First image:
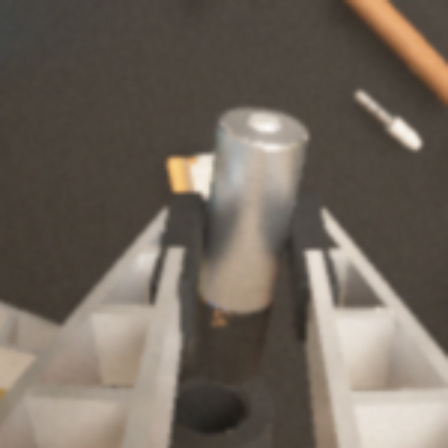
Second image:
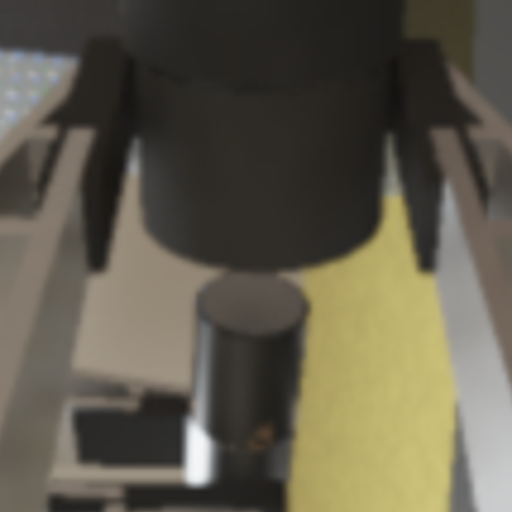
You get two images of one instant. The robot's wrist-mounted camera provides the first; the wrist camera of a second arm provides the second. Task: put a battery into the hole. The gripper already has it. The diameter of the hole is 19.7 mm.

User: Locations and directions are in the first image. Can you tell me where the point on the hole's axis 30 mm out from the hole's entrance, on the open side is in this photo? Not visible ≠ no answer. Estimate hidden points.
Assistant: (212, 316)
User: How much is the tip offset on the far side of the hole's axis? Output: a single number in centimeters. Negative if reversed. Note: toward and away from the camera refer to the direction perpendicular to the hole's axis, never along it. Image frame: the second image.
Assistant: 0.3
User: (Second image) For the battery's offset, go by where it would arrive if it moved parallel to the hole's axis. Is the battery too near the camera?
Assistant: No
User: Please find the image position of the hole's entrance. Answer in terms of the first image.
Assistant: (208, 404)
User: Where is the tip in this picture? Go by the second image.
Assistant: (252, 301)
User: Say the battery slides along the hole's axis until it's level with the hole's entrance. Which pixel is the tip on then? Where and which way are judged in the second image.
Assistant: (252, 203)
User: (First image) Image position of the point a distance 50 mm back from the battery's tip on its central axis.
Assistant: (252, 189)
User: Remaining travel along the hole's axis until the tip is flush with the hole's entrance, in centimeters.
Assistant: 1.7 cm
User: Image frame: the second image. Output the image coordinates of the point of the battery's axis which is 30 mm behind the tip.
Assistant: (242, 438)
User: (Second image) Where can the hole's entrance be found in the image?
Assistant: (262, 214)
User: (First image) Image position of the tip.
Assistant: (224, 359)
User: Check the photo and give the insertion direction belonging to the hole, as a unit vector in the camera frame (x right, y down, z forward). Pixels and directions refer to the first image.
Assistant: [-0.07, 0.89, 0.45]
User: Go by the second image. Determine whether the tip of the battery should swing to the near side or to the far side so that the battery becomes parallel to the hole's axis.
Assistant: Far side
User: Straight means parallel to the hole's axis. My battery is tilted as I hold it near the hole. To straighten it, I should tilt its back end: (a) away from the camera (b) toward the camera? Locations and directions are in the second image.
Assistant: b
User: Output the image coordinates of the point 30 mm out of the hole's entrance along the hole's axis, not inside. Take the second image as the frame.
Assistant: (261, 379)
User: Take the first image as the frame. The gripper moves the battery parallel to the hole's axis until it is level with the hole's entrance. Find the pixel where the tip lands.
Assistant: (221, 408)
